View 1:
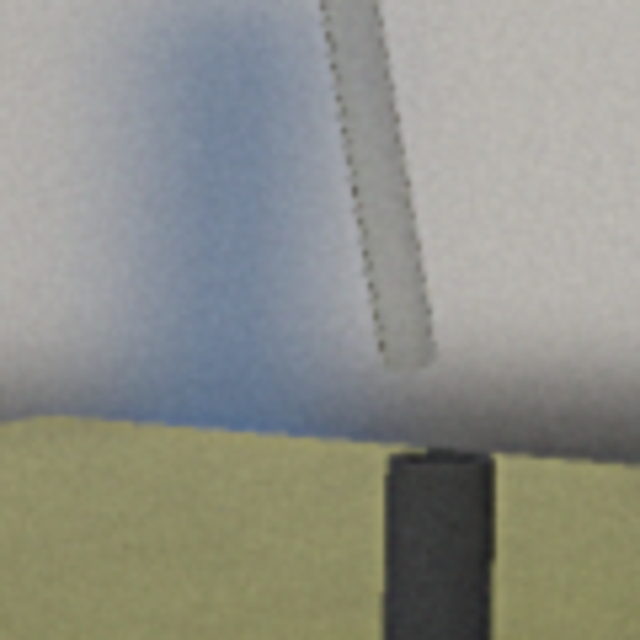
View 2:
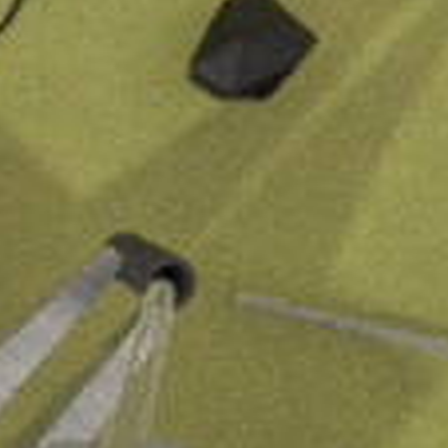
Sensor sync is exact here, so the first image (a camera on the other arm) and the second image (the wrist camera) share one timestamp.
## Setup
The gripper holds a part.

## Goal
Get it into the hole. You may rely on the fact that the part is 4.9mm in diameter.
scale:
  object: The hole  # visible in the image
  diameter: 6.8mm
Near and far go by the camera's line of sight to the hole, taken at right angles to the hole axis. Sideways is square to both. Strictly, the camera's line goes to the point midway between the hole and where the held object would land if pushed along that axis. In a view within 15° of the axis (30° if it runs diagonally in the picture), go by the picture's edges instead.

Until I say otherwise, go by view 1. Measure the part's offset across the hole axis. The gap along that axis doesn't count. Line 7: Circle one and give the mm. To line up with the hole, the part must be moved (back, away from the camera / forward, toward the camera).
Back, away from the camera, 2.7 mm
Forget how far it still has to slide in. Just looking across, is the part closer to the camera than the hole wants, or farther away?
closer
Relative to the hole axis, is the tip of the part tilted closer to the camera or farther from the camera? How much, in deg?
15° farther
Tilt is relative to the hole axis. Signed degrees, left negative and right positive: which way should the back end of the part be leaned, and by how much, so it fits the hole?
+10°
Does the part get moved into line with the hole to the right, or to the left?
right
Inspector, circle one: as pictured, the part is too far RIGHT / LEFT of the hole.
Left
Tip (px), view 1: [410, 360]
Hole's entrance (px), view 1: [441, 458]
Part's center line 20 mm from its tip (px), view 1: [372, 136]
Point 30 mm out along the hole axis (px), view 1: [448, 111]
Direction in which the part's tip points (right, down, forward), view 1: [0.14, 0.97, 0.19]
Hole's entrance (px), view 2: [171, 283]
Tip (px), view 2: [161, 294]
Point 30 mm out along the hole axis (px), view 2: [217, 310]
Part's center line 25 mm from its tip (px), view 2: [150, 335]
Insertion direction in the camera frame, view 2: [-0.34, 0.09, 0.94]
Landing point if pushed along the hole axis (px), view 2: [149, 287]
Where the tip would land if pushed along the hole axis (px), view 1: [408, 463]
